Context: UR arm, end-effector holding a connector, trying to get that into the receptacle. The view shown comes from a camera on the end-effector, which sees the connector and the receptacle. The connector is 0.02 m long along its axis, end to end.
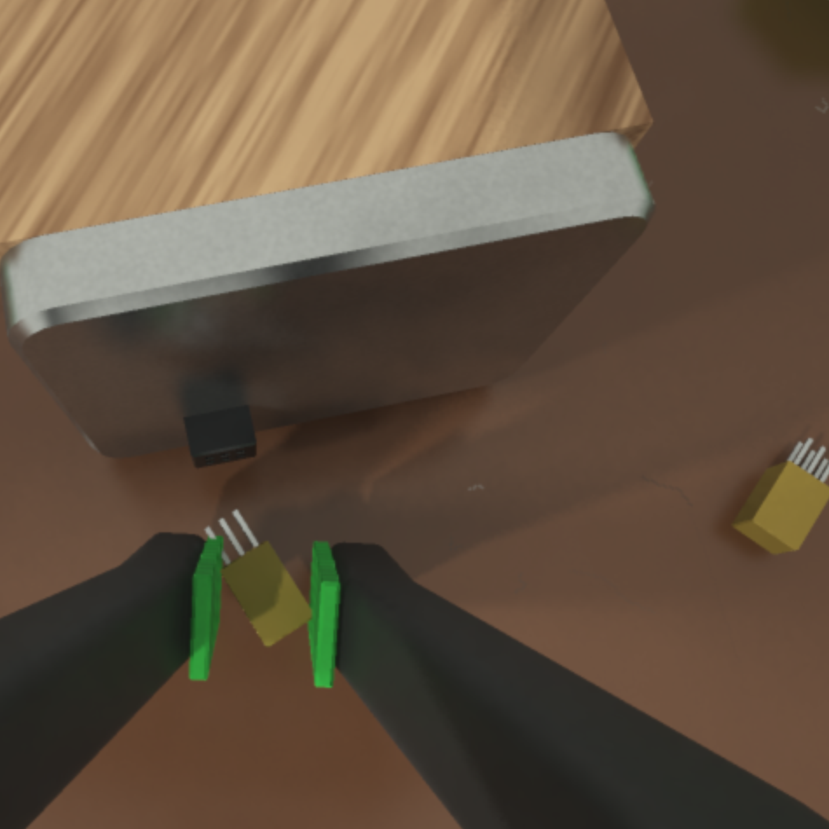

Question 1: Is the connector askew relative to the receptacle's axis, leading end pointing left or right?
Left
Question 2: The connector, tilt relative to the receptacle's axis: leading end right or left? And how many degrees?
Left, 20 degrees
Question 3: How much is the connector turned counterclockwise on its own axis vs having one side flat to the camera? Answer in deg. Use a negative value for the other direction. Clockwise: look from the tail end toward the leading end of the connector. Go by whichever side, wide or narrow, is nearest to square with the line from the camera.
-3
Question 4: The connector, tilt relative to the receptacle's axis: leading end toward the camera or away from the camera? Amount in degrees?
Toward, 2 degrees
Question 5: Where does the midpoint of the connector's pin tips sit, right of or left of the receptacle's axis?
Left
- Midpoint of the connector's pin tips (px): (221, 520)
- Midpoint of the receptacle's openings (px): (225, 457)
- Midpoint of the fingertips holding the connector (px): (266, 582)
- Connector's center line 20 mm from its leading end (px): (289, 630)
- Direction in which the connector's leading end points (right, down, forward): [-0.53, -0.83, 0.18]
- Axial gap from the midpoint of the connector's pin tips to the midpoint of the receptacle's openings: 9.8 mm
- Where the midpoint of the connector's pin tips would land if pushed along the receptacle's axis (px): (209, 461)
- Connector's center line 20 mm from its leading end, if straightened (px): (246, 648)
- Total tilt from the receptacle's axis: 20 degrees
